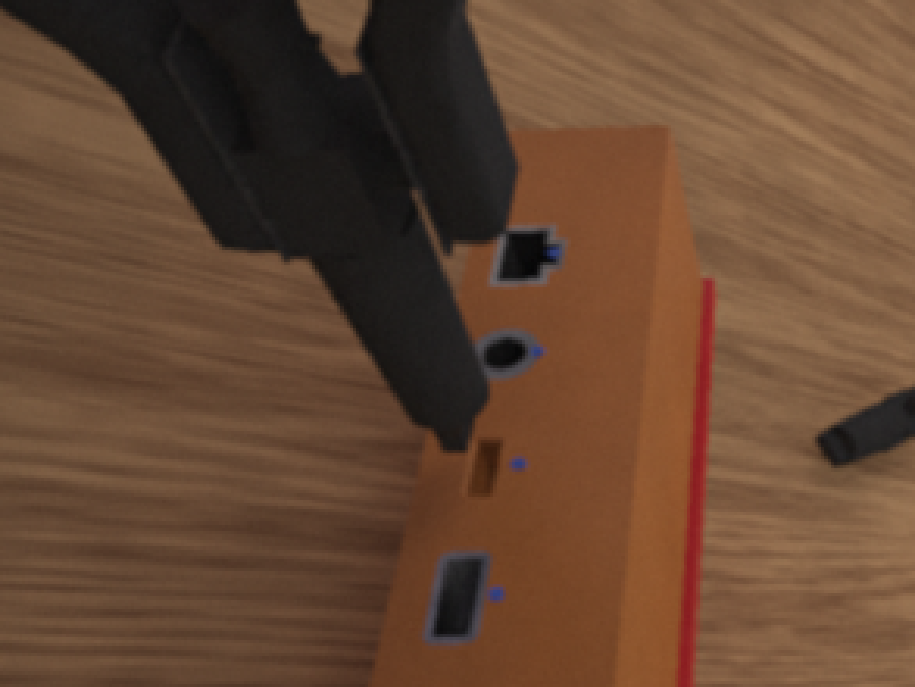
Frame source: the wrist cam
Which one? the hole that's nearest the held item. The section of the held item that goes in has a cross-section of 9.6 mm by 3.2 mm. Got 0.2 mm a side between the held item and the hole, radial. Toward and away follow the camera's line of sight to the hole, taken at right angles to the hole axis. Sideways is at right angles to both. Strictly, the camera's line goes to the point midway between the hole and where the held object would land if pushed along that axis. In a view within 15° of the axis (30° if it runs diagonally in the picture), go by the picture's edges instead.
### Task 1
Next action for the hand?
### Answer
It's lined up and straight, so slide it straight in.

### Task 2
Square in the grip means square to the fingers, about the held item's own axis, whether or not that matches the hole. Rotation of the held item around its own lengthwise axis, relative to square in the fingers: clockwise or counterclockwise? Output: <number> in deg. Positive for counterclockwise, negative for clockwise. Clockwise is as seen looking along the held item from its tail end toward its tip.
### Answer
0

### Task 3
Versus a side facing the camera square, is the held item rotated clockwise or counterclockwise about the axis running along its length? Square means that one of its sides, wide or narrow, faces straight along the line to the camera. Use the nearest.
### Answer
Clockwise
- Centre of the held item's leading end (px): (462, 426)
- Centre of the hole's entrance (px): (483, 466)
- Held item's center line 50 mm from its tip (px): (269, 47)
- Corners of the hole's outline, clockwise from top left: (475, 440), (500, 439), (490, 493), (464, 494)
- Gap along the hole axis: 0.8 cm
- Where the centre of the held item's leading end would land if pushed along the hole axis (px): (482, 466)
